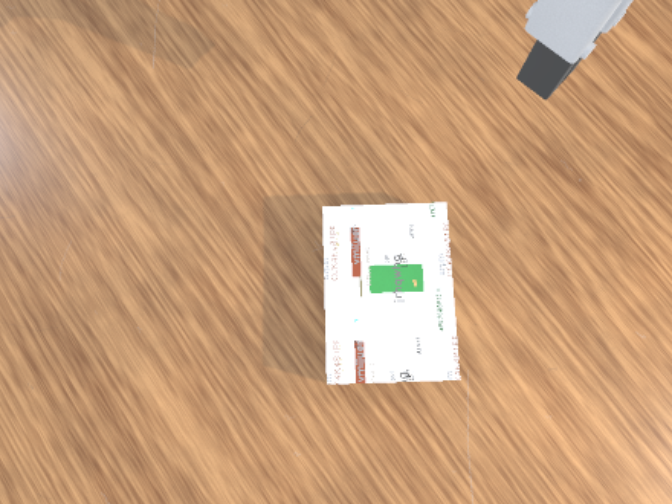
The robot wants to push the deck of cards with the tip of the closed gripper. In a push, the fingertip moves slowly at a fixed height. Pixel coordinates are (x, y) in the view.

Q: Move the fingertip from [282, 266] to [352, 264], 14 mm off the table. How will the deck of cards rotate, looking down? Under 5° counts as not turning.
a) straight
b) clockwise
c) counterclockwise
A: b
